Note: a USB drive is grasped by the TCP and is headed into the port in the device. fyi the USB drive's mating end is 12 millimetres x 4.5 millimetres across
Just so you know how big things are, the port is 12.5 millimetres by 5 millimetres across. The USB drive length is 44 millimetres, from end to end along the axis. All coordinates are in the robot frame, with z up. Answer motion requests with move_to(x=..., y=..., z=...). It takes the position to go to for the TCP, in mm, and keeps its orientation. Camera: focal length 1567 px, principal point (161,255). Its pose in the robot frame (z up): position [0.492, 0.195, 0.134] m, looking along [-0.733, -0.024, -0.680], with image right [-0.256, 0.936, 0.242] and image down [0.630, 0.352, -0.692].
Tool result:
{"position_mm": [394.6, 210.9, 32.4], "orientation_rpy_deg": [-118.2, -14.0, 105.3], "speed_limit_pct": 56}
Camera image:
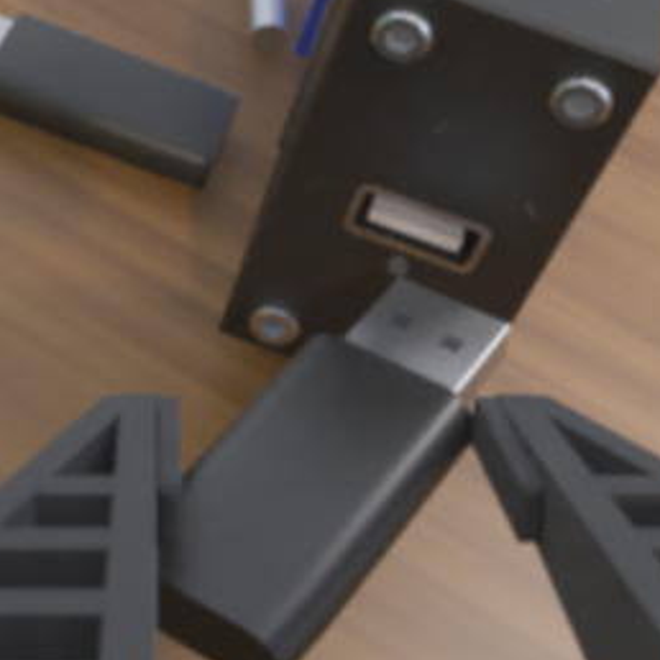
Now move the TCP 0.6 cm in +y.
move_to(x=394.6, y=216.9, z=32.4)
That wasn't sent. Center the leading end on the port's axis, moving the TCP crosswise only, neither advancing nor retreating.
move_to(x=394.6, y=205.4, z=33.6)
